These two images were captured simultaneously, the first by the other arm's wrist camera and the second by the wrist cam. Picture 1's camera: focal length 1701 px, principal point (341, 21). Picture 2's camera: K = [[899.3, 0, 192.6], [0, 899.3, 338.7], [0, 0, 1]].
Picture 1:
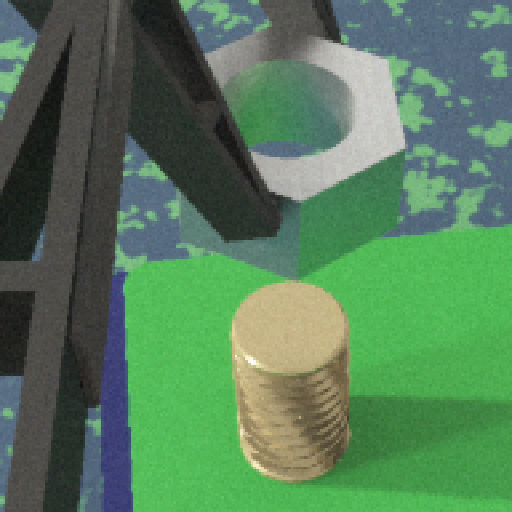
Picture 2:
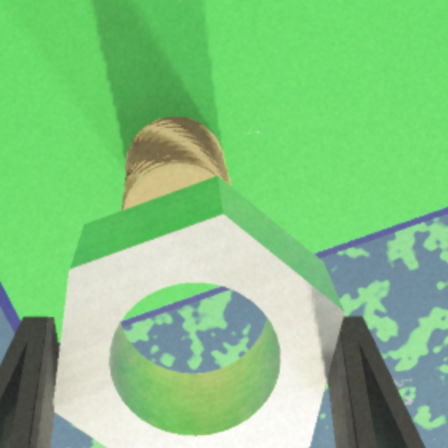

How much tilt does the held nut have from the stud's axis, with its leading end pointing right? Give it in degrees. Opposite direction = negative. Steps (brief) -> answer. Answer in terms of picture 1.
Leading end at (283, 188)
10 mm back along its center line: (285, 141)
If it were straight, that would be at (281, 142)
The difference has a component of 4.1 px right
At about 6.81 px/mm, that's 4.1 / 6.81 = 0.6 mm
Its rear end leans asin(0.6 / 10) = 3° that way, so its leading end points left
Final answer: -3
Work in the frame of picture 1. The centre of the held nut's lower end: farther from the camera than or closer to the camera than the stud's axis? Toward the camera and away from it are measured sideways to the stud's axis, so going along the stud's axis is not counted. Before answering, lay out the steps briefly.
Picture 1: leading end at (283, 188), stud at (289, 324)
Picture 2: leading end at (193, 306), stud at (179, 219)
Let g be the gap along the axis, d the offset away from picture 1's camera, and s the offset to the right in picture 1
s ≈ -0.1 mm
In picture 1 it looks 20.2 mm out along the axis: 0.62 g + 0.79 d = 20.2
In picture 2 it looks 1.1 mm across the axis (right is positive): -0.98 d - 0.22 s = 1.1
Solving: g = 34.0 mm, d = -1.1 mm
Final answer: closer
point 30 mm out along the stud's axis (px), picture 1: (284, 201)
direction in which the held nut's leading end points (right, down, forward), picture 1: [-0.05, 0.75, 0.65]
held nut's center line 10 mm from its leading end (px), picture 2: (194, 337)
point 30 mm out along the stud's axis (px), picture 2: (184, 295)
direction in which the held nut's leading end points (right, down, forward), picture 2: [-0.01, -0.42, 0.91]
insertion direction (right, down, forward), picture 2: [-0.04, -0.47, 0.88]
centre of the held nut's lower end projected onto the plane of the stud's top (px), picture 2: (185, 218)
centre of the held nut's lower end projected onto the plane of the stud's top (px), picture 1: (289, 329)
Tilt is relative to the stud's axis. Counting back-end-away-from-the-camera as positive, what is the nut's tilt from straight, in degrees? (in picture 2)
-3 degrees
